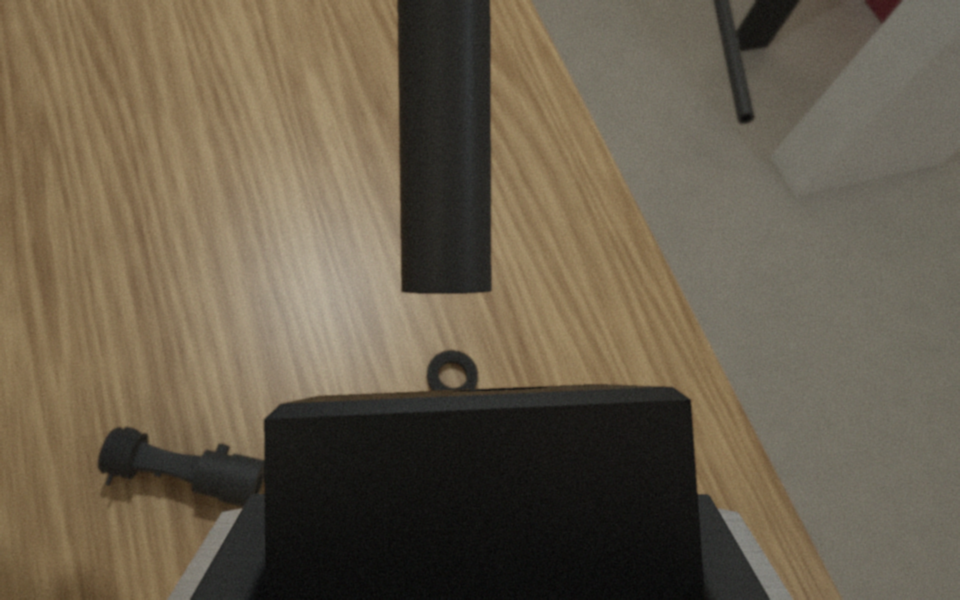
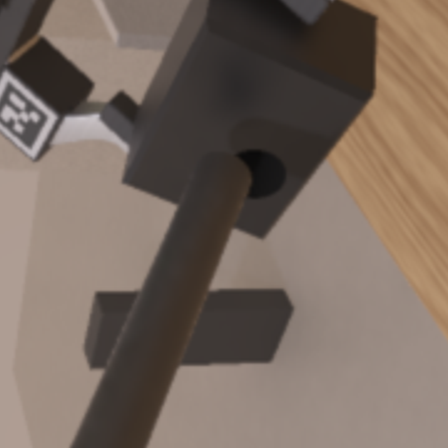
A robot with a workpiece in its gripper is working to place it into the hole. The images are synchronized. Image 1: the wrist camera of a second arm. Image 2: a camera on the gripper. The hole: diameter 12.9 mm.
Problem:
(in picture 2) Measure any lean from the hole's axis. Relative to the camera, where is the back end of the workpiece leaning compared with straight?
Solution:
Toward the camera
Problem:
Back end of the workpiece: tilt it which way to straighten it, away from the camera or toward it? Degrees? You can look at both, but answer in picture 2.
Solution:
Away from the camera, 3°
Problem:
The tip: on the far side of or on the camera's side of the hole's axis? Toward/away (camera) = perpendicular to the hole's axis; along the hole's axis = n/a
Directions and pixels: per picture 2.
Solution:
camera's side
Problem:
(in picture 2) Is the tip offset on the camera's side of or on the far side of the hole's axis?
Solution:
camera's side
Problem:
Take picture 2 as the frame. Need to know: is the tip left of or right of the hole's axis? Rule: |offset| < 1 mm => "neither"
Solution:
left
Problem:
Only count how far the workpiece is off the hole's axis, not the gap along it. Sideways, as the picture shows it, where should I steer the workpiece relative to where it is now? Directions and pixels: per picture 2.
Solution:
Further right
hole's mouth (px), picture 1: (499, 389)
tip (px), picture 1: (446, 291)
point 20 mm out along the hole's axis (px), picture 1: (492, 239)
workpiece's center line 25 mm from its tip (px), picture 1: (444, 78)
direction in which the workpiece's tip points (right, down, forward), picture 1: [0.01, 1.00, 0.07]
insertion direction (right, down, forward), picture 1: [0.04, 0.99, -0.10]
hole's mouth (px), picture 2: (254, 174)
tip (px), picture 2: (222, 176)
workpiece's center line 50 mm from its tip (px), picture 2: (138, 376)
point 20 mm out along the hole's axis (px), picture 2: (245, 248)
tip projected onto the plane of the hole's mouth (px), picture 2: (229, 132)
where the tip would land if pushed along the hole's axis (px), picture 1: (450, 393)
